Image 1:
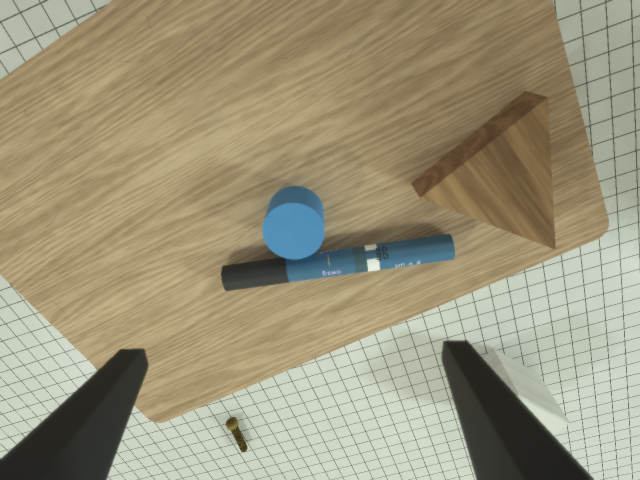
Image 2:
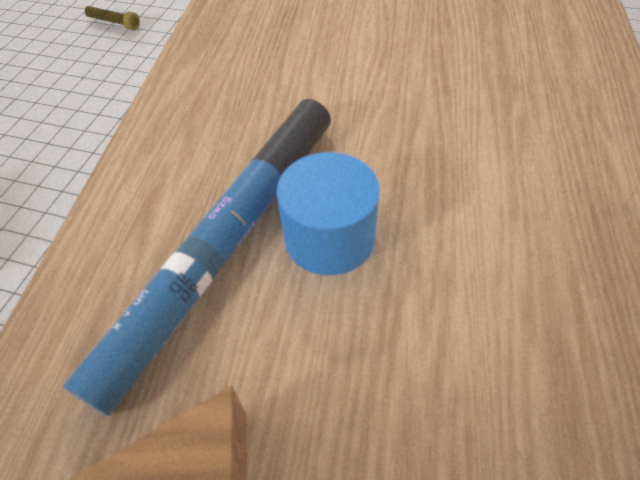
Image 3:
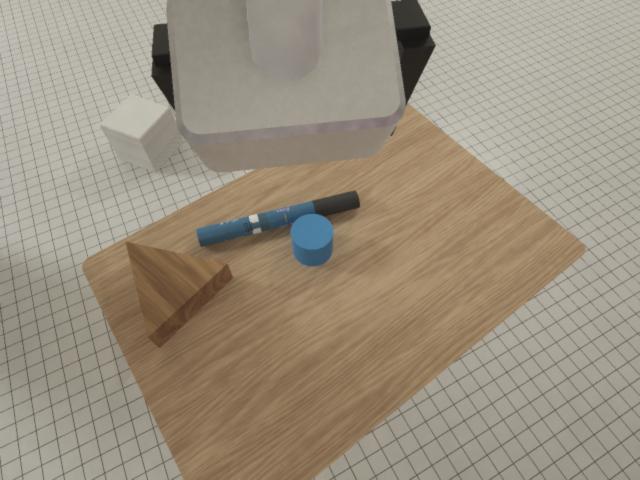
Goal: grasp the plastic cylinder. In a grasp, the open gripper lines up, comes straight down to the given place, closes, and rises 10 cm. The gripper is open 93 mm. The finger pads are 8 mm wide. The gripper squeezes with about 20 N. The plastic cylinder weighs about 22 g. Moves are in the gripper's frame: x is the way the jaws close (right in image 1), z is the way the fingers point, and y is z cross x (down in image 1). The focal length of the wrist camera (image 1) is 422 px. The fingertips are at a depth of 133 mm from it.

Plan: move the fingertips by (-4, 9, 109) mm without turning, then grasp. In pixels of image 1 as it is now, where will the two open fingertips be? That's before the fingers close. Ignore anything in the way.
(213, 233) and (380, 228)

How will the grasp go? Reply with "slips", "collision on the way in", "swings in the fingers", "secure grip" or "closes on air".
secure grip
